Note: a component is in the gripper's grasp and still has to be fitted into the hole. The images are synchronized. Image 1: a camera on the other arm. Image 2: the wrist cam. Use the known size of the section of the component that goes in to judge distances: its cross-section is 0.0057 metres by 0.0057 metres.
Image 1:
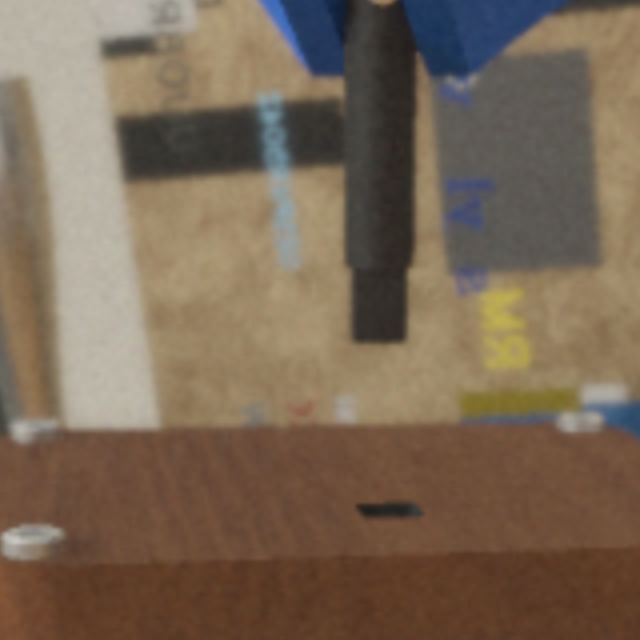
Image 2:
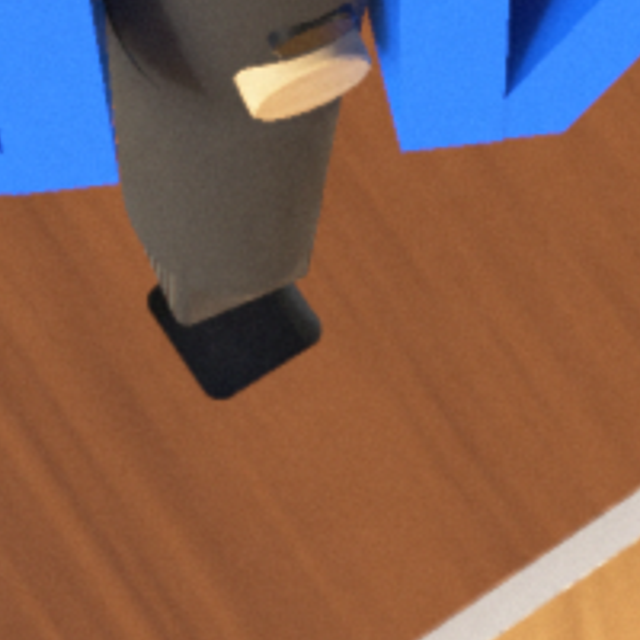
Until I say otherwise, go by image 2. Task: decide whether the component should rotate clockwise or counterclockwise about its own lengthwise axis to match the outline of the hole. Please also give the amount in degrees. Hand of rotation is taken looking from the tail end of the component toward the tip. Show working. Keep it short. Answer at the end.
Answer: Across its tip, its midline runs from (158, 265) to (276, 217)
Matched to the hole, that would run from (163, 274) to (271, 208)
So it's rolled about 9° clockwise
So: Counterclockwise, 9 deg

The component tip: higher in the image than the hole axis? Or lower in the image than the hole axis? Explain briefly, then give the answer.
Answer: Tip at (218, 241), hole at (234, 315)
Gap along the axis ≈ 17.4 mm
Pushed straight in, it lands at (213, 336)
Its miss has a component of 22.1 px down in the image
Scale that way ≈ 20.65 px/mm
Offset = 22.1 / 20.65 = 1.1 mm
So: Lower

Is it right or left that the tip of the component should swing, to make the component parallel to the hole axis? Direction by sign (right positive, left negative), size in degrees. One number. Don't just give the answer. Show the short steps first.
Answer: Tip at (218, 241)
20 mm back along its center line: (225, 76)
If it were straight, that would be at (225, 76)
The difference has a component of 0.0 px right
At about 32.36 px/mm, that's 0.0 / 32.36 = 0.0 mm
Its tail end leans asin(0.0 / 20) = 0° that way
So: 0
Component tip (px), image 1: (378, 340)
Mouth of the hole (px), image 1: (390, 510)
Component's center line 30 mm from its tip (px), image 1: (381, 17)
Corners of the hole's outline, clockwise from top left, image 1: (353, 503), (414, 502), (427, 516), (364, 518)
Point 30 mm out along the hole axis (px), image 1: (393, 208)
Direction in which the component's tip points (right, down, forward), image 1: [-0.03, 0.94, 0.33]
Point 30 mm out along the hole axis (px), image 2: (251, 118)
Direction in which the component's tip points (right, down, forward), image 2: [-0.18, 0.23, 0.96]
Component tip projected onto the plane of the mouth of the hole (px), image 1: (377, 511)
